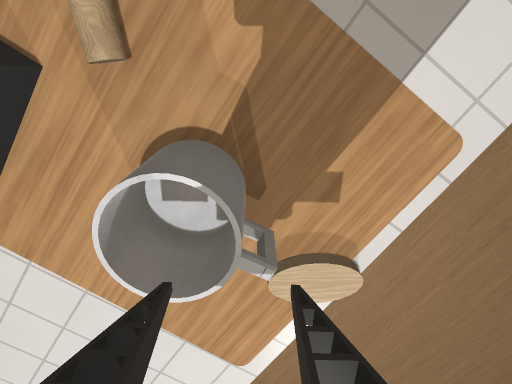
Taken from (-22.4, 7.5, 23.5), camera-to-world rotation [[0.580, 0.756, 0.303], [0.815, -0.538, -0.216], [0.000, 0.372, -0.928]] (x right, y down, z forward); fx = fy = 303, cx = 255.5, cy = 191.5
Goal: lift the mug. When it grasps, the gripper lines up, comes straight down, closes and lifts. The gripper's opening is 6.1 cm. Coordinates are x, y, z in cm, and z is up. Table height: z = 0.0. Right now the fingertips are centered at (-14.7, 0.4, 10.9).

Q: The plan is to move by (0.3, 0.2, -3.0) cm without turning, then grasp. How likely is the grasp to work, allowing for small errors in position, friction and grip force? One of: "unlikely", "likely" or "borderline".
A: borderline
